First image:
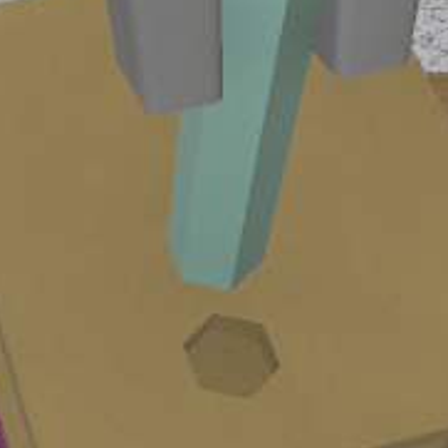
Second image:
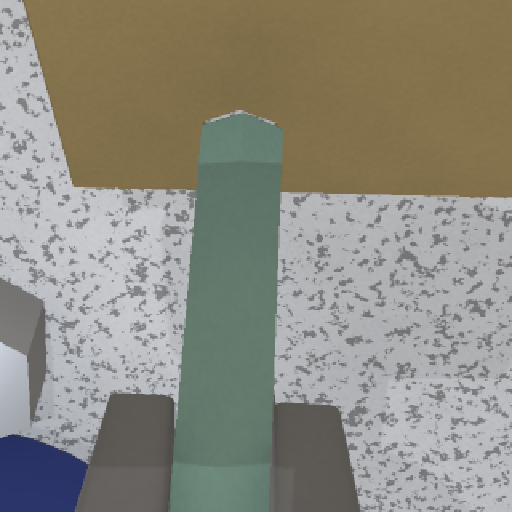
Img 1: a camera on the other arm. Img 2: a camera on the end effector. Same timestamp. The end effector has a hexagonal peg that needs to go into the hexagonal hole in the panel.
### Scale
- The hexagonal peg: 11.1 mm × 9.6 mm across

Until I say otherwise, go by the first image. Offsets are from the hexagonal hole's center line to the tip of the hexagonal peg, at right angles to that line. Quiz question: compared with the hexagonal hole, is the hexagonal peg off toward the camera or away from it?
Away from it
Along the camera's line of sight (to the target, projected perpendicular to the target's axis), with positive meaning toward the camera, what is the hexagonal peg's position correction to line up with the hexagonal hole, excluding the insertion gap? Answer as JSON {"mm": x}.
{"mm": 8.5}
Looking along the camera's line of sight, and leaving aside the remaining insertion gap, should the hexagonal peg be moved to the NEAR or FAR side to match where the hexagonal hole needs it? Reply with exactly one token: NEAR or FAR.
NEAR
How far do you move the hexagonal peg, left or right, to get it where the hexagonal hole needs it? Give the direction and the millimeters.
4.7 mm right
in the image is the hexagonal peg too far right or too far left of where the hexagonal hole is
too far left
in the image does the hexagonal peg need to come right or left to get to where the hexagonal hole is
right
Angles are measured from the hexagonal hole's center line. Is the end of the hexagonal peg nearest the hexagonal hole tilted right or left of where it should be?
right
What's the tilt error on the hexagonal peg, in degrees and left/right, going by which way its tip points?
2° right
